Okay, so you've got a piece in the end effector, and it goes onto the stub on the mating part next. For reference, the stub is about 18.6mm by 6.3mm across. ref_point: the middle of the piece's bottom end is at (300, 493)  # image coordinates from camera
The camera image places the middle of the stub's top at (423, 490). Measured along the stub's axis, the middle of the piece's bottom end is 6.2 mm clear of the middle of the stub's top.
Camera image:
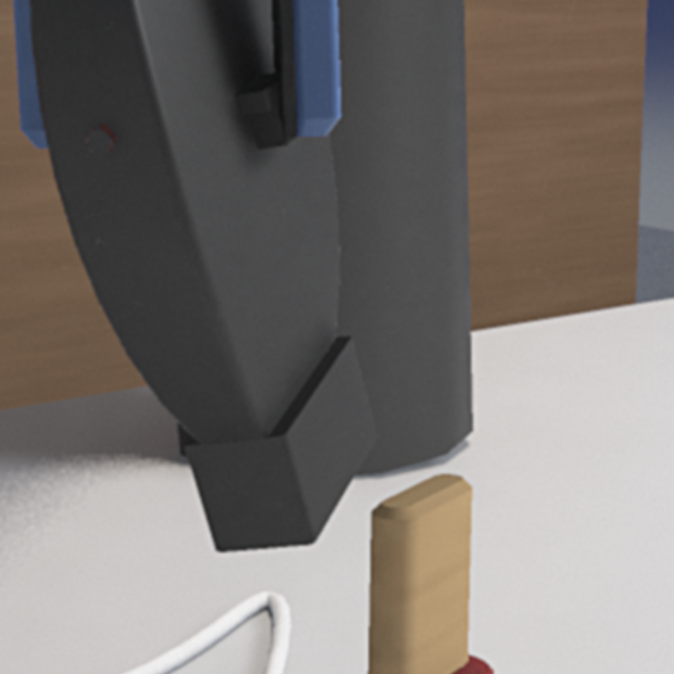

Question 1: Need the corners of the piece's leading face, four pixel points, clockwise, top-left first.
(286, 445), (380, 436), (315, 546), (213, 555)

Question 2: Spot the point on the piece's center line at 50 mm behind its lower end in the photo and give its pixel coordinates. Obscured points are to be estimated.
(179, 62)

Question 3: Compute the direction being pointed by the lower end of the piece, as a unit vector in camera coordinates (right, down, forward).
[0.20, 0.93, 0.32]

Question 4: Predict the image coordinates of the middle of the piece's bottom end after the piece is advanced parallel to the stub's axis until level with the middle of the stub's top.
(299, 548)

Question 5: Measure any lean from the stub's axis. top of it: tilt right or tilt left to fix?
right

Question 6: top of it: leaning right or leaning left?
left

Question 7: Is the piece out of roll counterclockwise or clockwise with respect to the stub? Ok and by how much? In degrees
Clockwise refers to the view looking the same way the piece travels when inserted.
counterclockwise, 13 degrees

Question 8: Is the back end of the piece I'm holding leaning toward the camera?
Yes.

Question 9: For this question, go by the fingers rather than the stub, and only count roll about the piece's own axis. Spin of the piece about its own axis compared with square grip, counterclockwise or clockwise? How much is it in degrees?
clockwise, 25 degrees

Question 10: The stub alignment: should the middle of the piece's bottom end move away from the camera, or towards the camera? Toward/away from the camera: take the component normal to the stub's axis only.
away

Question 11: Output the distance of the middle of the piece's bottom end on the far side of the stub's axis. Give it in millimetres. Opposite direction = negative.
-23

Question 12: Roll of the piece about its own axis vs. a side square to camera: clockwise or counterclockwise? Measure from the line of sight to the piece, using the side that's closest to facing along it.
clockwise

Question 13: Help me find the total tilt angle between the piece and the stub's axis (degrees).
18 degrees
